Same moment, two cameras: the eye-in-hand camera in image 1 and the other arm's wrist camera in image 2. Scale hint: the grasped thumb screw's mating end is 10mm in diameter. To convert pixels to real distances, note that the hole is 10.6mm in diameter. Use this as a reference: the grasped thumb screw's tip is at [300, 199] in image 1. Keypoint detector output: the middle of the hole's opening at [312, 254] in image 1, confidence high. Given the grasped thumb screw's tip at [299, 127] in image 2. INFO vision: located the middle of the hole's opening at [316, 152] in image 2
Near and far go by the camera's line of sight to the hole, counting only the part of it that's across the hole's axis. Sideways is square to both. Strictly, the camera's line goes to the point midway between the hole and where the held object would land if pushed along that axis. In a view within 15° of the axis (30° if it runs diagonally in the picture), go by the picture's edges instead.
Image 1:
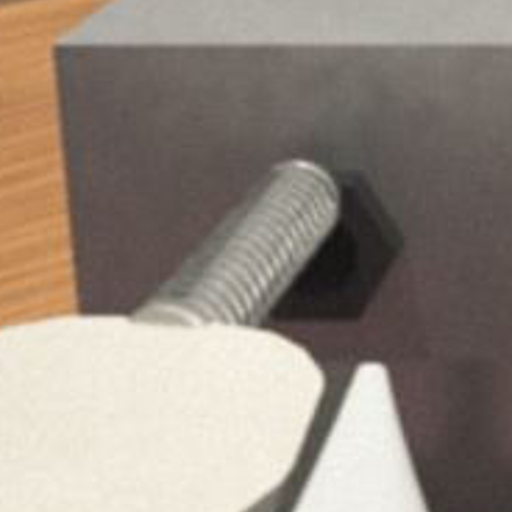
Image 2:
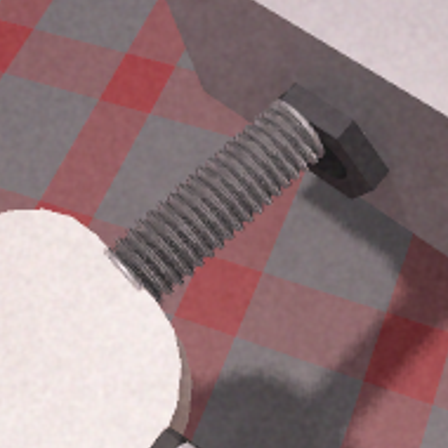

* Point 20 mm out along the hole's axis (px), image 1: [252, 369]
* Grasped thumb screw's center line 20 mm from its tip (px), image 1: [214, 301]
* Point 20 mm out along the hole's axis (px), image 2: [218, 266]
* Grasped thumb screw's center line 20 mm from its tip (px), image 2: [182, 232]
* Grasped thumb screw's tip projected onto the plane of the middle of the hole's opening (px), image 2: [304, 121]
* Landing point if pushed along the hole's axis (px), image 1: [303, 195]

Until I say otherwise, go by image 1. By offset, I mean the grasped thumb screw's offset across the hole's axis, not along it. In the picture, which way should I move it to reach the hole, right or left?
right

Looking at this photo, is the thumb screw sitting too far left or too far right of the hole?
It's sitting too far left.

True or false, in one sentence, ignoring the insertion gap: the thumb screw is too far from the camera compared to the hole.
False, it is not too far from the camera.

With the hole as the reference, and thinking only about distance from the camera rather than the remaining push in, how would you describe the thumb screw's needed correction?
Further from the camera

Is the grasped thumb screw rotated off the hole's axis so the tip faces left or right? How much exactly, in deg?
Right, 6°

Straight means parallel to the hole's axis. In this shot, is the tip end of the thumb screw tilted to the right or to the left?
It's tilted to the right.
